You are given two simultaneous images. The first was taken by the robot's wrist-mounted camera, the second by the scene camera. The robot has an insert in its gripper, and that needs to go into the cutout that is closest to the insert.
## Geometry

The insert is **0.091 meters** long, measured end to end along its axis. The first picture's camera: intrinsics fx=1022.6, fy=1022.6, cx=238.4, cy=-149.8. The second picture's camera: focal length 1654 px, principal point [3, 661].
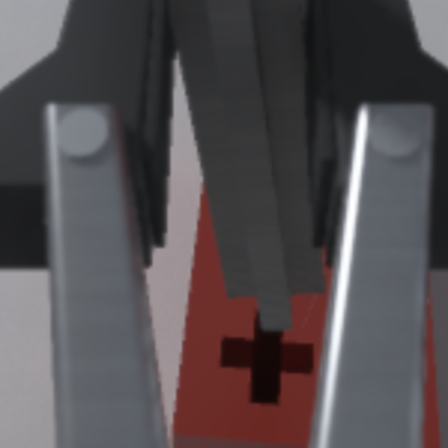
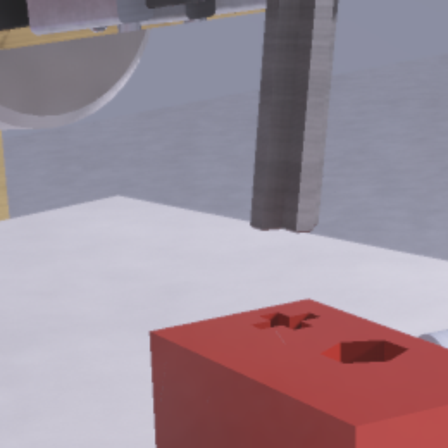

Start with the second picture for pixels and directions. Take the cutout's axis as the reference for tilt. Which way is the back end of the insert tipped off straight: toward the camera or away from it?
The back end is tipped away from the camera.
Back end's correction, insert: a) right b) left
b
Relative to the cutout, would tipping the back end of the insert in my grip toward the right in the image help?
No
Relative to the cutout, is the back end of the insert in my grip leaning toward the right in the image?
Yes
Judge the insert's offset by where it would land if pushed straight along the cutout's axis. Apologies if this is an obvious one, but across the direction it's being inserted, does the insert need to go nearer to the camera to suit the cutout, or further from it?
further
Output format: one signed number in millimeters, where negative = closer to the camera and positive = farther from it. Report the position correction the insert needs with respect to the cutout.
1.4
